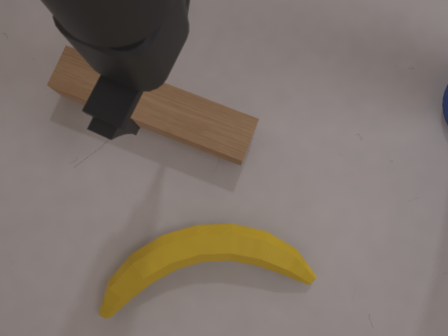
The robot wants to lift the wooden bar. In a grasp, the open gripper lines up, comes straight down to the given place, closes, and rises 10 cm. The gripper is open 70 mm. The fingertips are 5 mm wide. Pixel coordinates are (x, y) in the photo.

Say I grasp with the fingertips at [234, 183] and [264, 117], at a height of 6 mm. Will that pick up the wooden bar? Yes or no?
No
